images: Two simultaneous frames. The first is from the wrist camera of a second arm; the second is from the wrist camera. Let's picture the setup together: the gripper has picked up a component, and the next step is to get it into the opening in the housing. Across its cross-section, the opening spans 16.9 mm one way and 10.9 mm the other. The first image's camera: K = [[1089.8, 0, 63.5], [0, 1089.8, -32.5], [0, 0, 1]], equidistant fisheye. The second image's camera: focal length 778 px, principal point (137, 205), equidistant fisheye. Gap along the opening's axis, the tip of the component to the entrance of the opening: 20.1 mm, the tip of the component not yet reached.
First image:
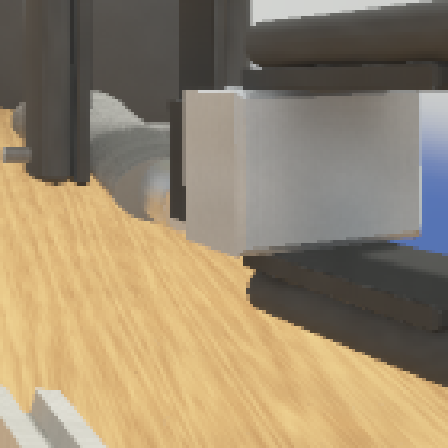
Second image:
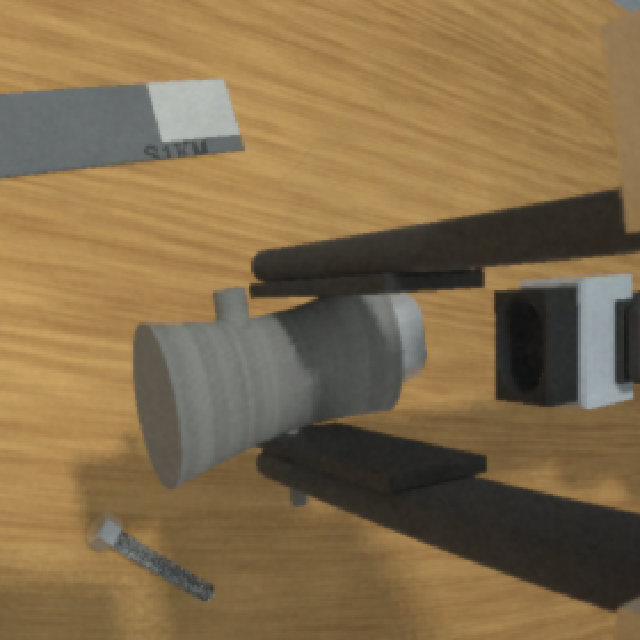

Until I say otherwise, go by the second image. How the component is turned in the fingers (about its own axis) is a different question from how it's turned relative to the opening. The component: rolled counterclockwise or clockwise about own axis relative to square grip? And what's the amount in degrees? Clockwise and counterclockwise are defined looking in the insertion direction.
Counterclockwise, 1 degree
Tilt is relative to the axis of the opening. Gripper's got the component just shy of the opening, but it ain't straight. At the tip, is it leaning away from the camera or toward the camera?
Away
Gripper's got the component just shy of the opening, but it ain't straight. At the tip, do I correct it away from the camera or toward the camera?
Toward
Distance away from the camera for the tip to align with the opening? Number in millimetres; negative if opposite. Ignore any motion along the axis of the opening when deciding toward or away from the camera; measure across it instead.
-7.9
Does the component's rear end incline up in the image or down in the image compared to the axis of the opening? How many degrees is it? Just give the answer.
Down, 9 degrees
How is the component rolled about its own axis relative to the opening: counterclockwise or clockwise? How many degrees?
Counterclockwise, 1 degree
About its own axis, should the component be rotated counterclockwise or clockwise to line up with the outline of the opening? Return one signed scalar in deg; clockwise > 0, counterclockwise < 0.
1
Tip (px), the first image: (208, 201)
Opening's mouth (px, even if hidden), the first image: (243, 155)
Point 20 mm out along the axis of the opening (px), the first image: (184, 146)
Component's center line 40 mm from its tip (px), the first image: (94, 133)
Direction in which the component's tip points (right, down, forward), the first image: [0.39, 0.12, -0.91]
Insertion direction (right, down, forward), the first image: [0.27, -0.10, -0.96]
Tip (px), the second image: (405, 334)
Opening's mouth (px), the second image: (519, 347)
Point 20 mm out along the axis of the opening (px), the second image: (434, 358)
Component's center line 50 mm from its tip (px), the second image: (160, 406)
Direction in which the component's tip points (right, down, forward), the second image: [0.87, -0.10, 0.49]
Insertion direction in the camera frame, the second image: [0.96, 0.01, 0.28]
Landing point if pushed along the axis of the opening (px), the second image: (489, 325)
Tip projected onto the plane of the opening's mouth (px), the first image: (269, 217)
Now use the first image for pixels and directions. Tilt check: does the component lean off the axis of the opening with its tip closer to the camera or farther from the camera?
Farther
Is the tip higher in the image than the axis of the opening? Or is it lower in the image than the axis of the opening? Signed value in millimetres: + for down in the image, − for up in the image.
7.2
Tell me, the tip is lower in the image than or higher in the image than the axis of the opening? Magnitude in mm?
Lower, 7.2 mm
